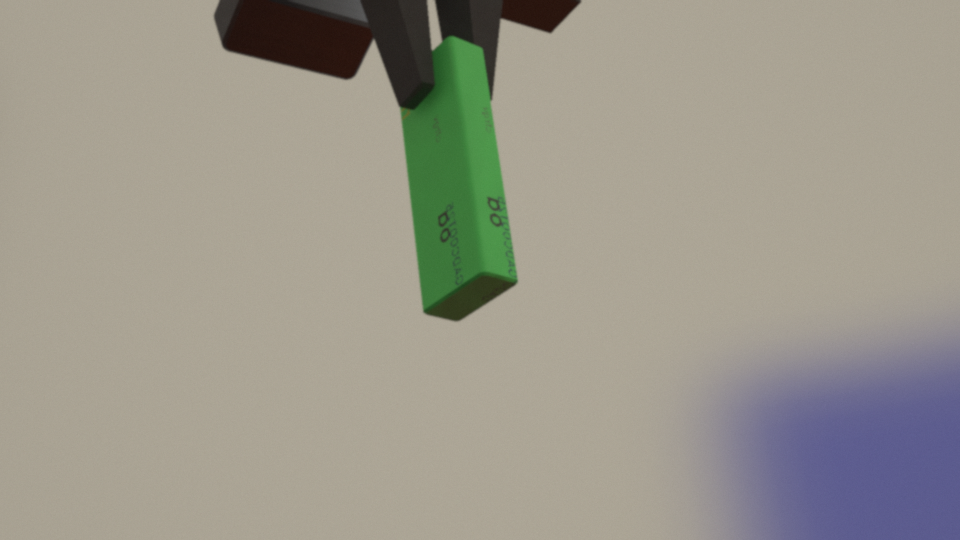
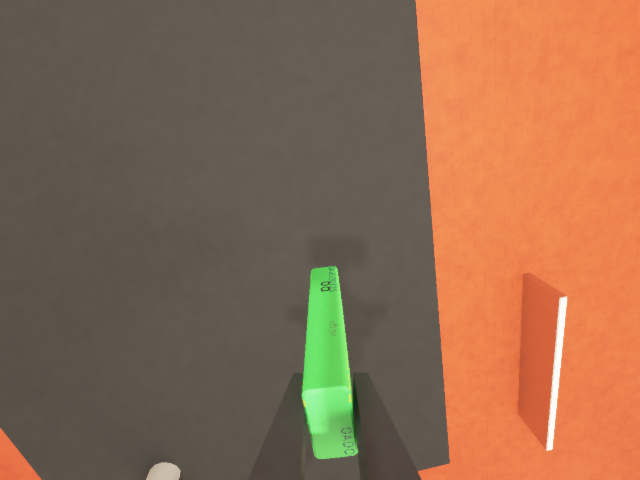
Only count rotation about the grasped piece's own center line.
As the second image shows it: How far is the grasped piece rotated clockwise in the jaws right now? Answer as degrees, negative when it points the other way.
-7.5
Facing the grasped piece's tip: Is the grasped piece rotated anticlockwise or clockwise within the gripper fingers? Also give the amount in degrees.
Clockwise, 7.5°
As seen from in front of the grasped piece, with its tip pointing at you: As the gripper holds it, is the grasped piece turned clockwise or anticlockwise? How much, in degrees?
Clockwise, 7.5°
